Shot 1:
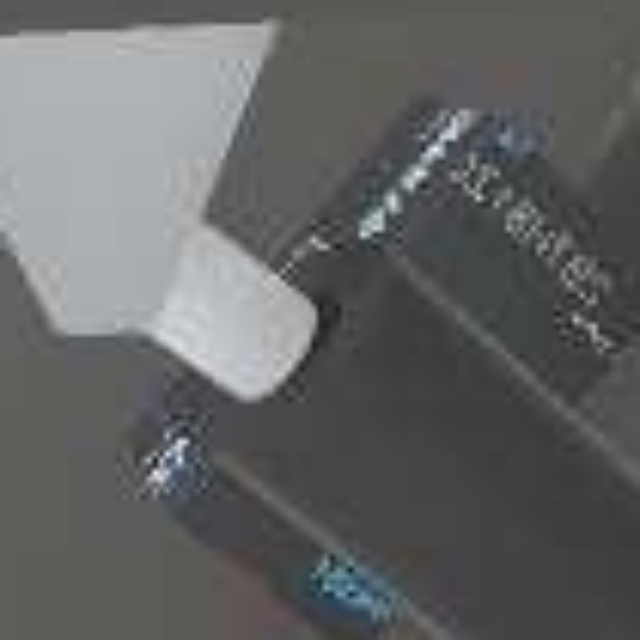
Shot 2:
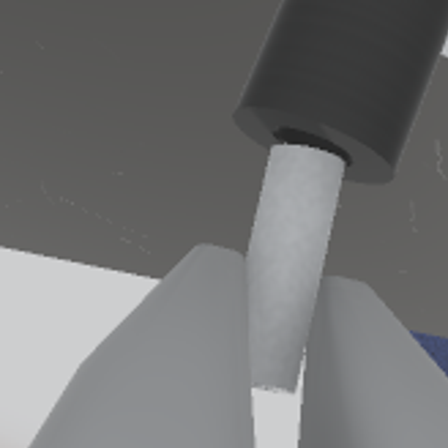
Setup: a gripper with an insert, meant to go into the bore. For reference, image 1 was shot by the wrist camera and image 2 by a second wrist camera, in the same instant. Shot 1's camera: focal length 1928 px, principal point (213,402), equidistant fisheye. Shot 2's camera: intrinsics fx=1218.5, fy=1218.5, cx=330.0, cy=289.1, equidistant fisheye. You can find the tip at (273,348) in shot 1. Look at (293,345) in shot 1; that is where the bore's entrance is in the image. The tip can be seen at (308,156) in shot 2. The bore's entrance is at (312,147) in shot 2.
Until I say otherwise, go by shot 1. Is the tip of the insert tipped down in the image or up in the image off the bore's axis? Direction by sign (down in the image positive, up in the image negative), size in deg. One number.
-4
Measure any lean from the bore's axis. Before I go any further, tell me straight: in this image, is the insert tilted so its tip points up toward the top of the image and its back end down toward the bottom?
Yes
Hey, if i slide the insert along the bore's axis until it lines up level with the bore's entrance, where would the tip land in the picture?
(282,355)
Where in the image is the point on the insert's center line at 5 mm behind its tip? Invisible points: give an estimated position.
(204,298)
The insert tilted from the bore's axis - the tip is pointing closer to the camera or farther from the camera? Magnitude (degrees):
8° farther
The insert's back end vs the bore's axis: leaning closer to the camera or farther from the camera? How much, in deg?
8° closer
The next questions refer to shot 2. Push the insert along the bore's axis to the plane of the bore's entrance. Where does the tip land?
(311,149)
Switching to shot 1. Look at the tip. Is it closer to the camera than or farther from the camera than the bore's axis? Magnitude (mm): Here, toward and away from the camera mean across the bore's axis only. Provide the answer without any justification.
0.3 mm farther
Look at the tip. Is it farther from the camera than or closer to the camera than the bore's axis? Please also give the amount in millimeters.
0.3 mm farther
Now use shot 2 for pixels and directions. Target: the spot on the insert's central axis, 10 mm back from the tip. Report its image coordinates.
(282,271)
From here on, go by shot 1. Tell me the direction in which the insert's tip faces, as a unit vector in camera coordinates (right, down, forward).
[0.73, 0.51, 0.46]
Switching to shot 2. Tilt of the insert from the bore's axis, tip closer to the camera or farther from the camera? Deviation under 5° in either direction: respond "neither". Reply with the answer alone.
neither
